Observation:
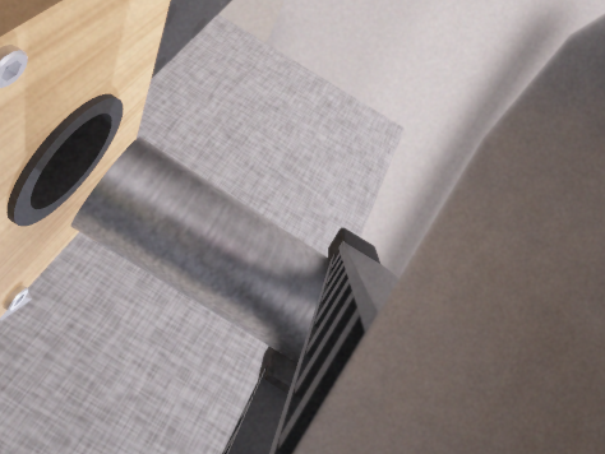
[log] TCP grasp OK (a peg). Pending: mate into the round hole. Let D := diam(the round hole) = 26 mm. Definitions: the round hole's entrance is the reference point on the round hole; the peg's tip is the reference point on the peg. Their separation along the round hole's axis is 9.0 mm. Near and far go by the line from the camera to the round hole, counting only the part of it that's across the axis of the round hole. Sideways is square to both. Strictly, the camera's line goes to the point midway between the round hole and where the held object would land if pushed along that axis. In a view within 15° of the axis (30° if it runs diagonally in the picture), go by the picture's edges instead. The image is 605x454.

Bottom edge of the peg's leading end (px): (71, 226)
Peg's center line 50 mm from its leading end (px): (282, 289)
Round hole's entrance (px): (74, 160)
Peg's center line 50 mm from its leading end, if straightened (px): (288, 290)

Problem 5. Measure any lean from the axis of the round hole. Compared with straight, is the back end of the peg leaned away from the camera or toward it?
Away from the camera
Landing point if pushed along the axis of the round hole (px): (74, 160)
